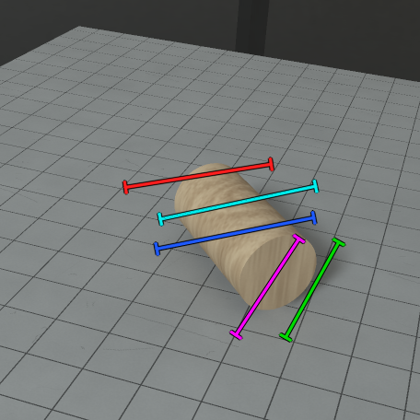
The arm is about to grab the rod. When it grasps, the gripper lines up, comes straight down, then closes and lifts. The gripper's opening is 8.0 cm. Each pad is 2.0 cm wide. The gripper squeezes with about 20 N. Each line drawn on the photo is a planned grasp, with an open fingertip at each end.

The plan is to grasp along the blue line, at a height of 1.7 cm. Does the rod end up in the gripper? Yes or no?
Yes
